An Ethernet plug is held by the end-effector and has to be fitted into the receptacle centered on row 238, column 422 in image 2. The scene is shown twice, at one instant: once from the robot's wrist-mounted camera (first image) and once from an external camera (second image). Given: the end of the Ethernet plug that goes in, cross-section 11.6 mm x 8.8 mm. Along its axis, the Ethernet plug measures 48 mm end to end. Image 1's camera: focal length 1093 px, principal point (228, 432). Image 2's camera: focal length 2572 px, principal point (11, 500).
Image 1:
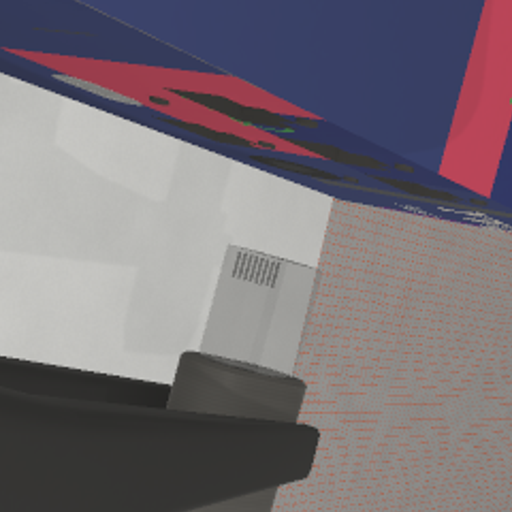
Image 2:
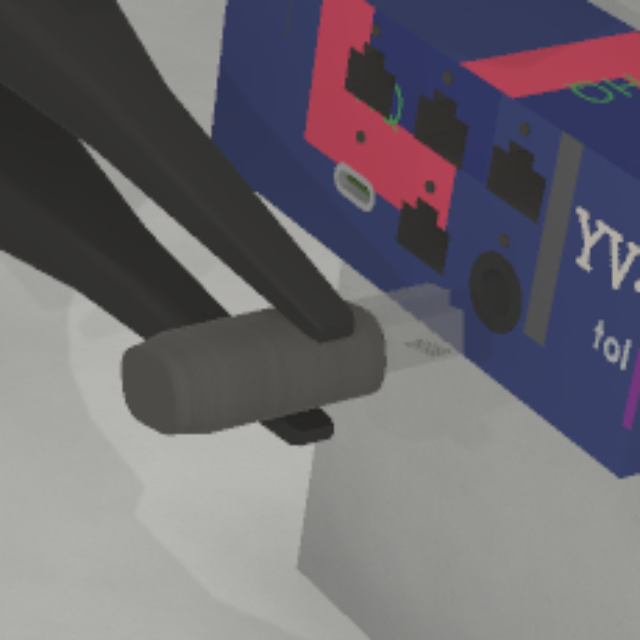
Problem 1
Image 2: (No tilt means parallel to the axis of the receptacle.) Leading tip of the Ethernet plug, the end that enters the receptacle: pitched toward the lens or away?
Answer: Toward the lens
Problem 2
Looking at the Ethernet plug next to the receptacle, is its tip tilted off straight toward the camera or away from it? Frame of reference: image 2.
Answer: Its tip is tilted off toward the camera.
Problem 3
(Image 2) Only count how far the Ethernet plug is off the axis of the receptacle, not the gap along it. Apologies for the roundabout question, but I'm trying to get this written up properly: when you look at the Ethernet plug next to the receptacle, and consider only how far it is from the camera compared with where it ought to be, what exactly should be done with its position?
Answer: Move it farther from the camera
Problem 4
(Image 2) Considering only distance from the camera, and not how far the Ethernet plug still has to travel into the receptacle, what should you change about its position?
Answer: Move it farther from the camera
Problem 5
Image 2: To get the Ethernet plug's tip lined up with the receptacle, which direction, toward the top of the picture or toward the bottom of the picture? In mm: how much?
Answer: 12.8 mm up
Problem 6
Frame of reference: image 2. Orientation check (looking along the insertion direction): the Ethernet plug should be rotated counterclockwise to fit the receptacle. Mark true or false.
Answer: False
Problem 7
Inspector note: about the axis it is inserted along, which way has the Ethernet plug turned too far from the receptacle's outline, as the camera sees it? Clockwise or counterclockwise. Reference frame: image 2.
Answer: counterclockwise
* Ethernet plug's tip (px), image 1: (276, 257)
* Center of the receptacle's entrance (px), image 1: (208, 133)
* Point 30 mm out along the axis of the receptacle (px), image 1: (148, 385)
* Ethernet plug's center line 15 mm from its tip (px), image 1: (245, 366)
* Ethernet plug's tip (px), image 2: (440, 323)
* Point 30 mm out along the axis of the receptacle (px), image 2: (255, 273)
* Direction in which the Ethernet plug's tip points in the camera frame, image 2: [0.89, -0.22, 0.40]
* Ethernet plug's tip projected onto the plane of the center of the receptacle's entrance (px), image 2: (504, 308)
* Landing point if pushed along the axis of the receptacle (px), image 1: (297, 170)
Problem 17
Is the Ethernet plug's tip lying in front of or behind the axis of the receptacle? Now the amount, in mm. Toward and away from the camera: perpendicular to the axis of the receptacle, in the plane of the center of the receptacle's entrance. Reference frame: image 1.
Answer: 17.2 mm behind
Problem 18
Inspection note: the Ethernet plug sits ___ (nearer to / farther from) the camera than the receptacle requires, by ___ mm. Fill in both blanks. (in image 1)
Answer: Farther from, 17.2 mm
